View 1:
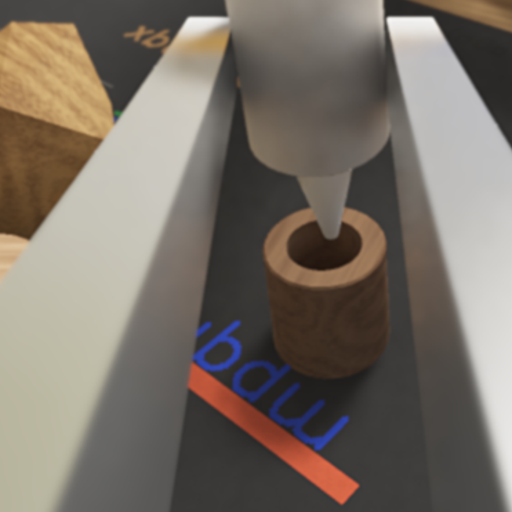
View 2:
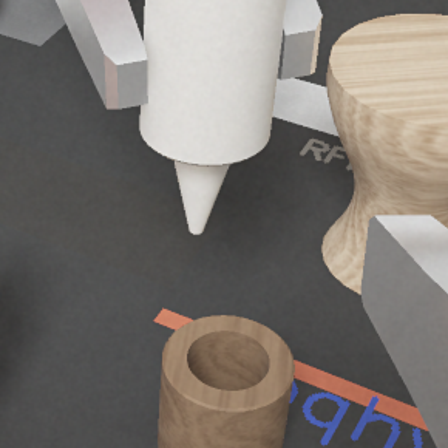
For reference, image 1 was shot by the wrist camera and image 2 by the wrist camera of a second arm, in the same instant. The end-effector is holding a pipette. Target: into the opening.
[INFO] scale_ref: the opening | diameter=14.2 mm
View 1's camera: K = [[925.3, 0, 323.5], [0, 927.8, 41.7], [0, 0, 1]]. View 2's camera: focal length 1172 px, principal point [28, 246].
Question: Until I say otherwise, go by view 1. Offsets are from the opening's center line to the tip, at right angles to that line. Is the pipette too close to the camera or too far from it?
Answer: Too close

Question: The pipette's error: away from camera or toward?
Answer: Toward the camera.

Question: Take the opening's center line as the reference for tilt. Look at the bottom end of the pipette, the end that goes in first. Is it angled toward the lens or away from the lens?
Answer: away

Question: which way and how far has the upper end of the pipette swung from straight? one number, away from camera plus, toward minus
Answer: -2.8°

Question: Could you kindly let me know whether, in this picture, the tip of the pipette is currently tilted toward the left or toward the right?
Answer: The tip is tilted toward the right.

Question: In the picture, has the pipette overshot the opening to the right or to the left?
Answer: It has overshot to the right.

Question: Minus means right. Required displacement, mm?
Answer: 1.3 mm

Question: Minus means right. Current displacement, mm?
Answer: -1.3 mm
